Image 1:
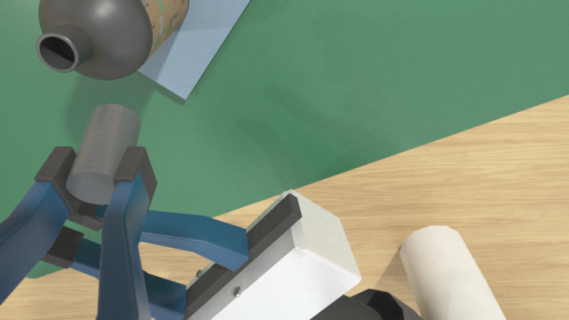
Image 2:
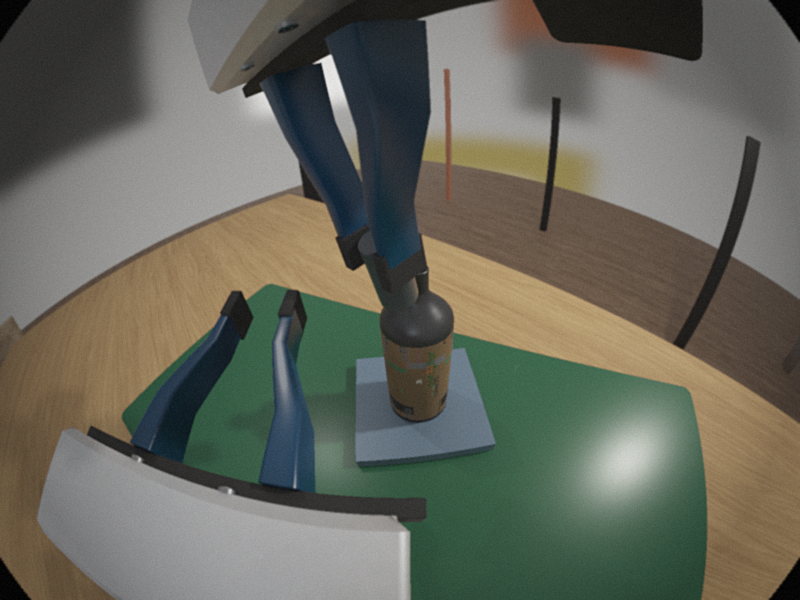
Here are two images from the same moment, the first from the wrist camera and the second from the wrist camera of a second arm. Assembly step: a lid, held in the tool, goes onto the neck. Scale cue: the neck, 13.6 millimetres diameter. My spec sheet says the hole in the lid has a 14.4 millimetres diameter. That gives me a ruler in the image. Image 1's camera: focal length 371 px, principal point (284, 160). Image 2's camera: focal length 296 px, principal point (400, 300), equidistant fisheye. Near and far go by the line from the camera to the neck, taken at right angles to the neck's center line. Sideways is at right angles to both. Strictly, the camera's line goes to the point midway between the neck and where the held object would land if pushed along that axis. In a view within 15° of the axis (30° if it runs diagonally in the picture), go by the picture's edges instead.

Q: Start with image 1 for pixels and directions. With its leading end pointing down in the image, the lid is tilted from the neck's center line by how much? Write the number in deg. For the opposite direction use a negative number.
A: -15.3
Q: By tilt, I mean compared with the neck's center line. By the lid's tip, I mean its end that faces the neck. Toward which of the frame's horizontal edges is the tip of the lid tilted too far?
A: Toward the top edge
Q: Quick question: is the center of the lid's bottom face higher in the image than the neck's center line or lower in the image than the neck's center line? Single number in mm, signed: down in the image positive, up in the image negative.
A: +28.1
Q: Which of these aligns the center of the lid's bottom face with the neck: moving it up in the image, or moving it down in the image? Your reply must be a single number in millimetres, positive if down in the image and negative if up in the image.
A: -28.1
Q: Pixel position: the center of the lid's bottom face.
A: (116, 121)
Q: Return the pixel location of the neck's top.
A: (57, 53)
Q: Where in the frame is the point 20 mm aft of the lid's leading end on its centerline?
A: (104, 162)
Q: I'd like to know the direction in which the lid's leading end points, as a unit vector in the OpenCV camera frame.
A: [-0.10, -0.75, 0.66]
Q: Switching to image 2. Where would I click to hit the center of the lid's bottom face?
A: (398, 295)
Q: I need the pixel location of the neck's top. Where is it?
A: (415, 268)
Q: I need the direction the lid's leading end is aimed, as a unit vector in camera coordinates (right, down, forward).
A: [0.20, 0.63, 0.75]
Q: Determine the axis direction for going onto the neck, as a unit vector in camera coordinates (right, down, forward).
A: [0.05, 0.81, 0.59]
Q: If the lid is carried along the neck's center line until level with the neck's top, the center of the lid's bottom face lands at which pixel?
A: (399, 300)
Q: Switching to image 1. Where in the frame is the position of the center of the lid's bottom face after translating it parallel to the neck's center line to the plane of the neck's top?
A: (119, 118)
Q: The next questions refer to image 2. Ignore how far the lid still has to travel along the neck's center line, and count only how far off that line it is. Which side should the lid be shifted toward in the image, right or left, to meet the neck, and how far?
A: Right, 8.3 mm
